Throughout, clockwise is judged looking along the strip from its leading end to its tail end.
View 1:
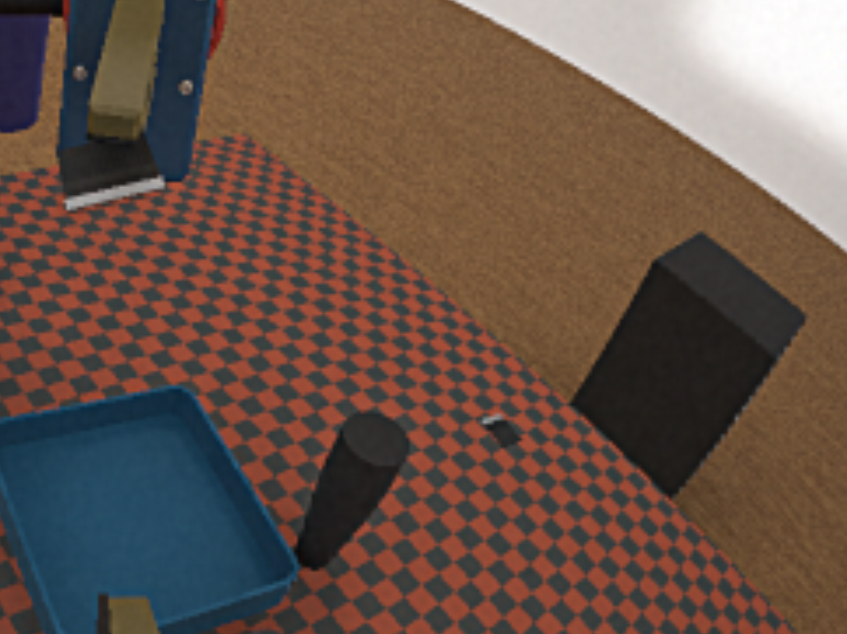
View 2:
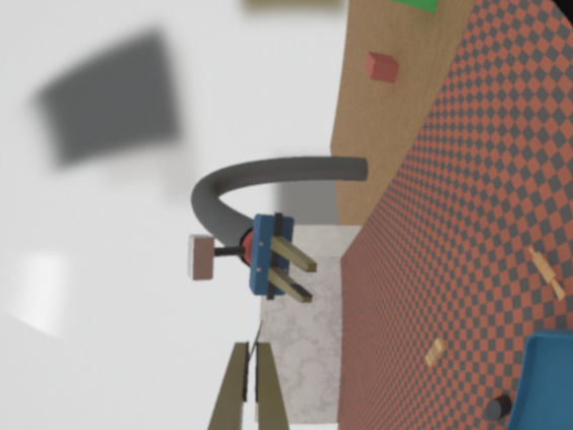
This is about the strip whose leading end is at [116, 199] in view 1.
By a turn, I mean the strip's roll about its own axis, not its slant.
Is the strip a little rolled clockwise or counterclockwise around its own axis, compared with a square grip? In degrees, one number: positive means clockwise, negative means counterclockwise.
-18
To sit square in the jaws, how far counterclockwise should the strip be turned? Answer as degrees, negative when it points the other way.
-18
